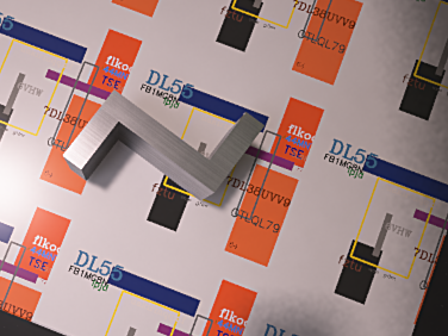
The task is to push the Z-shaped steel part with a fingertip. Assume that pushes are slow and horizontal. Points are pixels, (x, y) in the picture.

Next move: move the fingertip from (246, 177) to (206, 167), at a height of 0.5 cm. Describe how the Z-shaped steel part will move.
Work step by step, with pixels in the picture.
In the picture, it goes mostly left.
The center of mass is at (160, 149). Projected to the push's height, it's at (157, 154).
The push's line passes through the center of mass.
Pushing left, through the center of mass, slides it with almost no turn.
Answer: It slides along with almost no turn.
